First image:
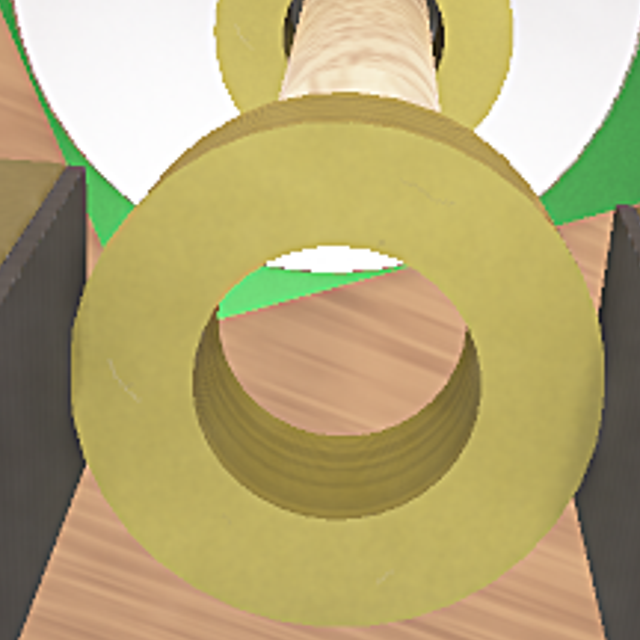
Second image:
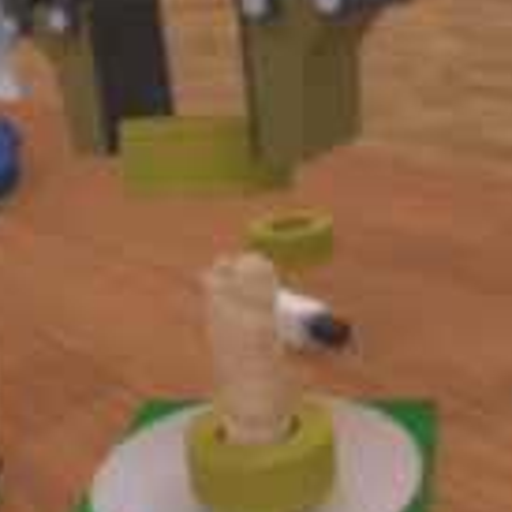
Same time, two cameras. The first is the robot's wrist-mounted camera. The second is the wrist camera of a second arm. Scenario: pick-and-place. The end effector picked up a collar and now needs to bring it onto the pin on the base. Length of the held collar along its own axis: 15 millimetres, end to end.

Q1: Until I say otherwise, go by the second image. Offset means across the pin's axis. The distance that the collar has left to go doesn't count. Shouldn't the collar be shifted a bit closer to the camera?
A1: No
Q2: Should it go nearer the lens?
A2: No
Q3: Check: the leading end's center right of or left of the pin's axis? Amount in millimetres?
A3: Left, 4 mm
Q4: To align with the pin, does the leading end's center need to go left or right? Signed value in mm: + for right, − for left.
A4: 4
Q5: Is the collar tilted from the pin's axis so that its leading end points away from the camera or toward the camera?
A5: Toward
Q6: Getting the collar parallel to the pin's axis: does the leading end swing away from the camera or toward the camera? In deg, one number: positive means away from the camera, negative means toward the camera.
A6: 8
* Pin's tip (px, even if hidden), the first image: [355, 158]
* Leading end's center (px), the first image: [342, 320]
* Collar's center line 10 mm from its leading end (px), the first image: [338, 363]
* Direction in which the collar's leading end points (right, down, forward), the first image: [0.01, -0.23, 0.97]
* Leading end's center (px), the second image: [208, 187]
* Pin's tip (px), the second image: [237, 262]
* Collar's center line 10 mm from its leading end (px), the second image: [206, 140]
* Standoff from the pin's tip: 19 mm
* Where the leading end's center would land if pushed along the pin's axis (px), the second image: [219, 272]
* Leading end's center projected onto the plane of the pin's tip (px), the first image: [349, 224]
